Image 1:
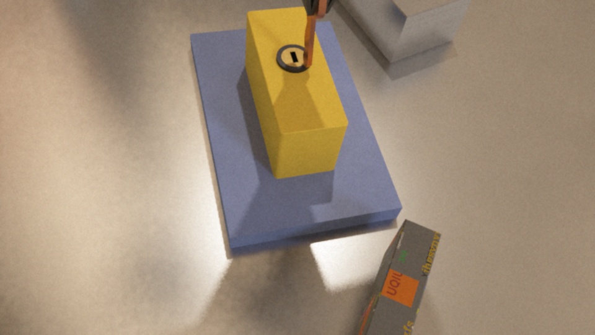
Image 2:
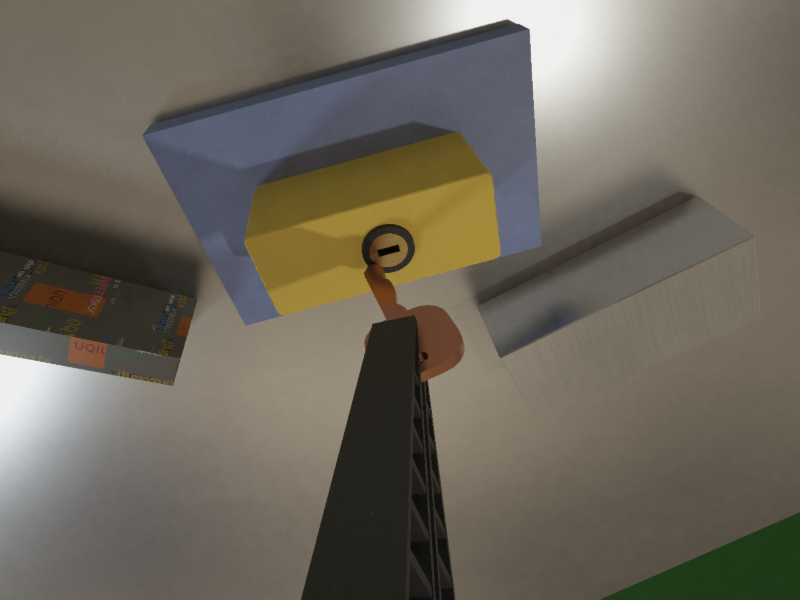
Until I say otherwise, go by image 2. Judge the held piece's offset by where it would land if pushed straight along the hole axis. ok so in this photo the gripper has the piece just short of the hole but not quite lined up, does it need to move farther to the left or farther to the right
farther to the right
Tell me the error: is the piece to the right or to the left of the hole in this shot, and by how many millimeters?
To the left, 7 millimeters
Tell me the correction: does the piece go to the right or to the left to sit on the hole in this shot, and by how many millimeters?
To the right, 7 millimeters
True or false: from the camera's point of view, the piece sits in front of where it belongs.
False
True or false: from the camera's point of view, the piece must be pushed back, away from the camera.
False
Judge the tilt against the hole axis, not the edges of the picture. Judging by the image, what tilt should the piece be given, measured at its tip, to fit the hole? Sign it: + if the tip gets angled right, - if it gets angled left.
10°
